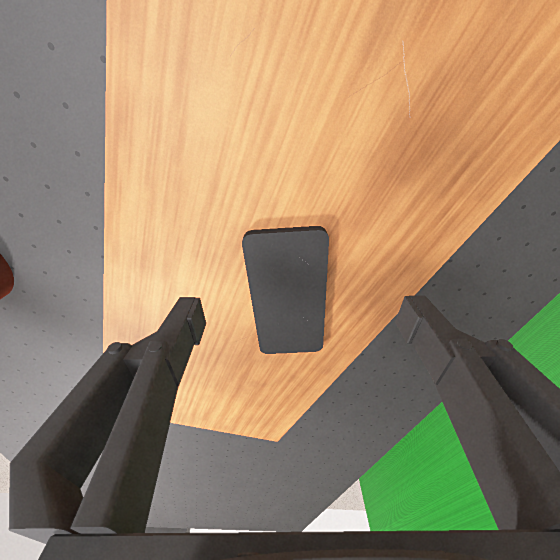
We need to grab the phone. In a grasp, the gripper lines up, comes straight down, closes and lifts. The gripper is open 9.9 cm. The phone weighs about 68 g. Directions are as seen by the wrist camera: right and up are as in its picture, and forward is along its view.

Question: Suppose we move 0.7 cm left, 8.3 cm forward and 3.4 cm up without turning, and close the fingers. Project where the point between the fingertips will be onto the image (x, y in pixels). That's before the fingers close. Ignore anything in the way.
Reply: (284, 257)

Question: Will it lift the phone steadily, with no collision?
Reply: Yes.

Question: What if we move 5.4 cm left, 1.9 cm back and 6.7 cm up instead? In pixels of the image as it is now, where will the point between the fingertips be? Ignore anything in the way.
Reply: (179, 159)

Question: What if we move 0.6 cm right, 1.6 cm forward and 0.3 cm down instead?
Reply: (310, 311)

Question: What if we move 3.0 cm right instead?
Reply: (361, 309)

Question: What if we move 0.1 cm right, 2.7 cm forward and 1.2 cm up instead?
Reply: (300, 285)
